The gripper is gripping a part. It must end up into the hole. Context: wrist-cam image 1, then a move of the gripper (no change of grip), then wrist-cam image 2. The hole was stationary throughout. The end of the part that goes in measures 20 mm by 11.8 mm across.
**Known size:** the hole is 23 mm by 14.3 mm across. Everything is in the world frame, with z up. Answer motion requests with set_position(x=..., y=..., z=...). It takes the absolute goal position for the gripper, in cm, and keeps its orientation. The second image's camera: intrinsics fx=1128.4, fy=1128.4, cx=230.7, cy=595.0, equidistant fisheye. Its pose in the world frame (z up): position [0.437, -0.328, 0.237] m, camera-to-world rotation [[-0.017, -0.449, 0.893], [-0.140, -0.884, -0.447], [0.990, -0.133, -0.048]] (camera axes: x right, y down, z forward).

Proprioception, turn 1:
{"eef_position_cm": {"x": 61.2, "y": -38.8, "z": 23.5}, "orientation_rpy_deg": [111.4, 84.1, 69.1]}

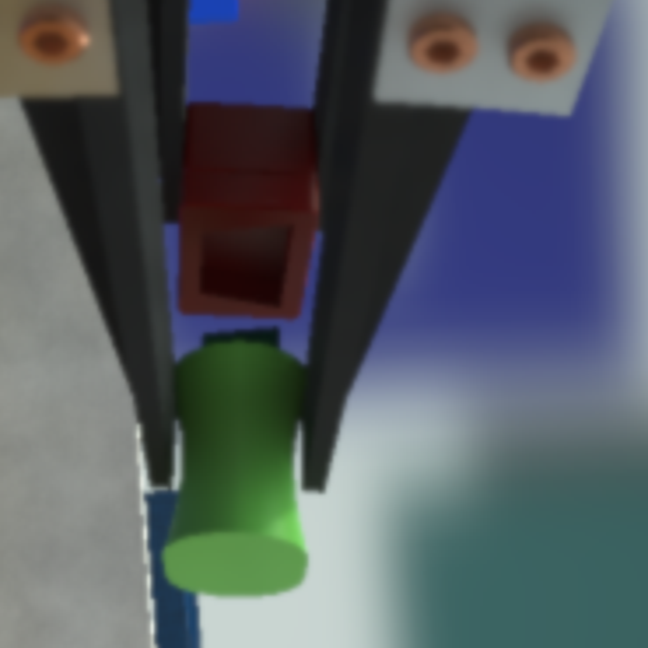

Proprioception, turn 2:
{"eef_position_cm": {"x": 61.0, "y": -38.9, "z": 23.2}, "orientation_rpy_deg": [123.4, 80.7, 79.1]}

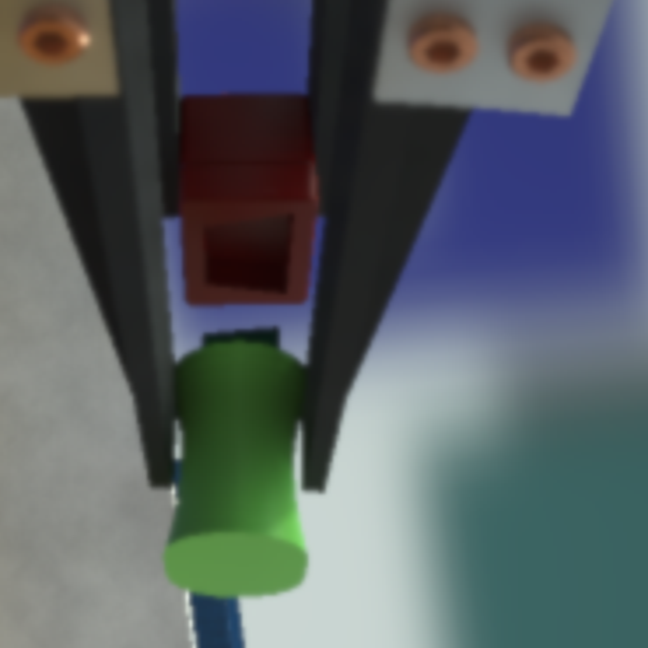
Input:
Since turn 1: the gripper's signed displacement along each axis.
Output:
{"x": -0.2, "y": -0.1, "z": -0.3}
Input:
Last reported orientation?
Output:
[123.4, 80.7, 79.1]
